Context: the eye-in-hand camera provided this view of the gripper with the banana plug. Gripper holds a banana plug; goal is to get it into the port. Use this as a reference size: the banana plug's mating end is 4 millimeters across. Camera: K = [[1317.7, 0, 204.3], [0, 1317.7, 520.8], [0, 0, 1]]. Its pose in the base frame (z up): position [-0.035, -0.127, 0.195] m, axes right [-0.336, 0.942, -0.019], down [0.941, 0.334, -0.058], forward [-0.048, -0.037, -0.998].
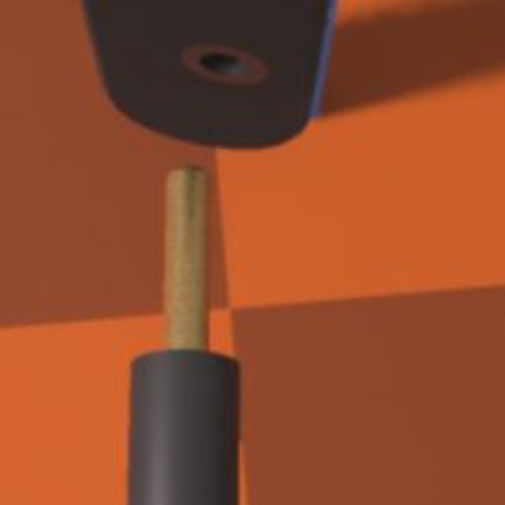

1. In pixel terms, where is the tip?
[189, 172]

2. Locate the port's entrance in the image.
[225, 64]

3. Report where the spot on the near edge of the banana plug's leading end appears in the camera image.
[190, 165]

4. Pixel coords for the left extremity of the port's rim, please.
[199, 59]

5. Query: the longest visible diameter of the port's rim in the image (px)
53

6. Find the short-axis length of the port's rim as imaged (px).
21

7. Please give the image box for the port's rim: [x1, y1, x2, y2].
[199, 52, 251, 76]

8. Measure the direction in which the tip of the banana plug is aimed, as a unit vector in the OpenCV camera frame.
[0.02, -0.98, 0.19]

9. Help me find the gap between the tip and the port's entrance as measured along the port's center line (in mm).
9

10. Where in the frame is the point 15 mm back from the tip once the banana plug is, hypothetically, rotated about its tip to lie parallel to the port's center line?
[158, 336]

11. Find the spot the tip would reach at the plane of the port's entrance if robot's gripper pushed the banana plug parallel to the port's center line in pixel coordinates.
[207, 78]

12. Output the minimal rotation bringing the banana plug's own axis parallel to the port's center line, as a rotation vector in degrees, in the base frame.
[-1, 7, -10]

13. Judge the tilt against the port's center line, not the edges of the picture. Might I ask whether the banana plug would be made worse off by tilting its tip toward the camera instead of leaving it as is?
No

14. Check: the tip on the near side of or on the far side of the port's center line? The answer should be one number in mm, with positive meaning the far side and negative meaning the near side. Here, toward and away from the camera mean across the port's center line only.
4

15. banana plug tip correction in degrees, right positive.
9

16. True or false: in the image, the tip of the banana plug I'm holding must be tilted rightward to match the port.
True

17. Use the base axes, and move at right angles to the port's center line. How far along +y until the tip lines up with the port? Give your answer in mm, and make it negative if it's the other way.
2

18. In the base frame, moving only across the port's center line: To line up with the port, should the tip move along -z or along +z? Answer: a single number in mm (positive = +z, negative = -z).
4
